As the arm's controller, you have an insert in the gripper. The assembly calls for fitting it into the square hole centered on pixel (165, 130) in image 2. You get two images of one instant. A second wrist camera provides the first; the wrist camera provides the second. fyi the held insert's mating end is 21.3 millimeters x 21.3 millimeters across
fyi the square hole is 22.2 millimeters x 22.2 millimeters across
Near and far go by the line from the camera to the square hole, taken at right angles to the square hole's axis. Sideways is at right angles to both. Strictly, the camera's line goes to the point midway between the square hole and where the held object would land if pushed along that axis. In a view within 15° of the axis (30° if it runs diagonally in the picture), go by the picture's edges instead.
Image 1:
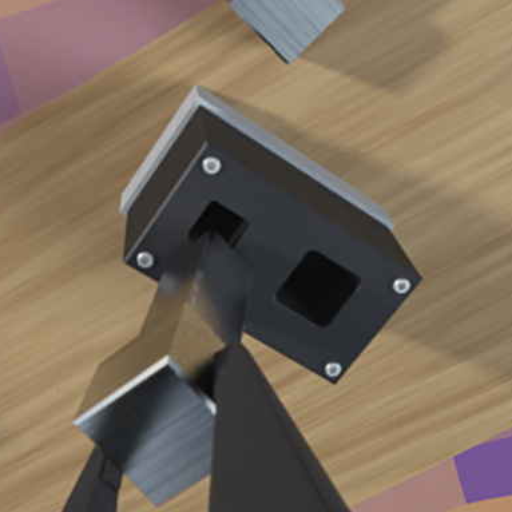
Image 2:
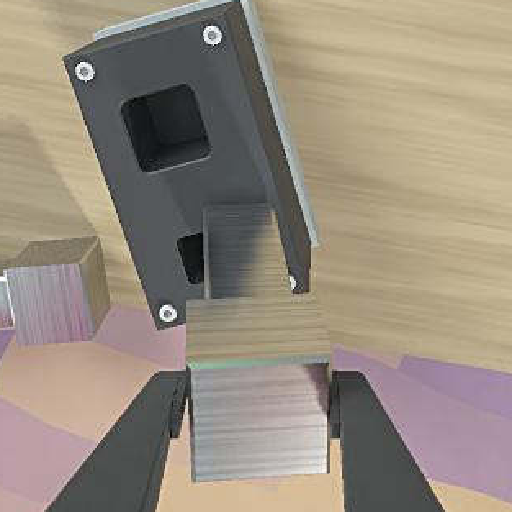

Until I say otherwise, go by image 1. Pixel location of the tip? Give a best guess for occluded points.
[209, 269]
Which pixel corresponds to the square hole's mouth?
[317, 290]
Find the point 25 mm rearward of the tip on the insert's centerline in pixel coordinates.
[199, 304]
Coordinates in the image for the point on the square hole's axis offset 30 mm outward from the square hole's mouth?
[334, 333]
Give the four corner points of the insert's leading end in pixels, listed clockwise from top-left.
[166, 263], [213, 229], [252, 274], [206, 307]
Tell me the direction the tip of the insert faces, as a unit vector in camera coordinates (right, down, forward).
[0.12, -0.37, 0.92]
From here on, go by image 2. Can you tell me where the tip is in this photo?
[239, 236]
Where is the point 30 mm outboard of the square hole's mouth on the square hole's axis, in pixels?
[147, 153]
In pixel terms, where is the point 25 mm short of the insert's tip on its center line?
[243, 275]
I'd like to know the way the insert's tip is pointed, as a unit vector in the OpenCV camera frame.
[-0.11, -0.38, 0.92]
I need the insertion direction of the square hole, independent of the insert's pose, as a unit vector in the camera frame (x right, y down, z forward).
[0.02, -0.28, 0.96]
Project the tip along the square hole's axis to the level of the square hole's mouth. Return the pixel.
[240, 233]
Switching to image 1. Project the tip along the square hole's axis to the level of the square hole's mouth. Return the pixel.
[209, 264]
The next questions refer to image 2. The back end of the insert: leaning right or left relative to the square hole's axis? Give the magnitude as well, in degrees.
10° right
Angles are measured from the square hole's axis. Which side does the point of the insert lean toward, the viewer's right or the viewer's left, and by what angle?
The viewer's left, 10°
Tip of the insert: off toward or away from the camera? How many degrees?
Toward, 3°
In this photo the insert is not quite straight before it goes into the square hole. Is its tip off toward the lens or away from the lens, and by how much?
Toward the lens, 3°
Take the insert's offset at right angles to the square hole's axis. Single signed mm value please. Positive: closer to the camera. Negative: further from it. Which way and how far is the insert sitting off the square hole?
-19
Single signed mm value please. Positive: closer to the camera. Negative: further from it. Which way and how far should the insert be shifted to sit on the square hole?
19
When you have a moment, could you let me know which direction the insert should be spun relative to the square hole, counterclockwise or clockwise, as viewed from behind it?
Counterclockwise
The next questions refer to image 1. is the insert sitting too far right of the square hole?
no
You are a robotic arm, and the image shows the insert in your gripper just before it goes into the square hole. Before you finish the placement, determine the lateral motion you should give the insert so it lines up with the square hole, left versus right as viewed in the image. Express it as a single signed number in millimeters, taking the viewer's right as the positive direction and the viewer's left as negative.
+33 mm
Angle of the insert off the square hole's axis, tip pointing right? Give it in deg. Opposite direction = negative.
10
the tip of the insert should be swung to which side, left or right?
left
